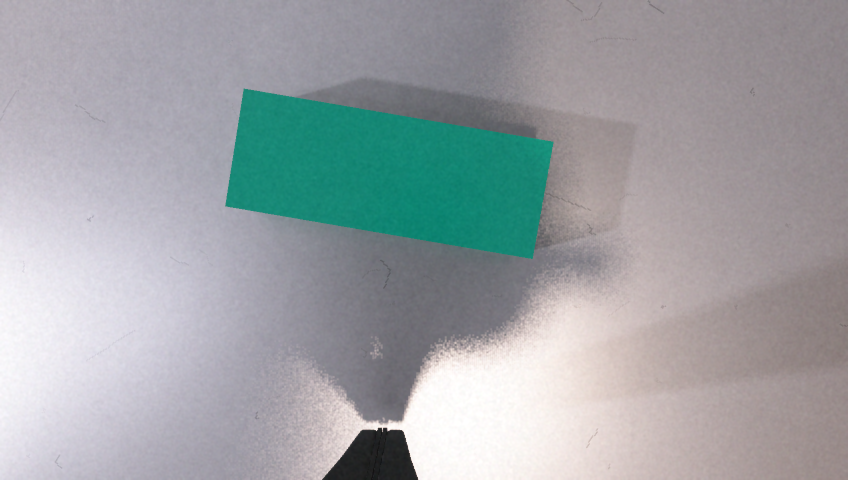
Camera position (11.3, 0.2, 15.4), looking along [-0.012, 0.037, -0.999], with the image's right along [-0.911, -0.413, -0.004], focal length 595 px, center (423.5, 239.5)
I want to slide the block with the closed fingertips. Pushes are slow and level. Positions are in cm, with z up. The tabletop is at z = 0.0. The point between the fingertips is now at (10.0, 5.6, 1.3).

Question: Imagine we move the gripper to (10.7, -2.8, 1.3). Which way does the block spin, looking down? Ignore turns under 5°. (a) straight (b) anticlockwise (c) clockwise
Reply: b
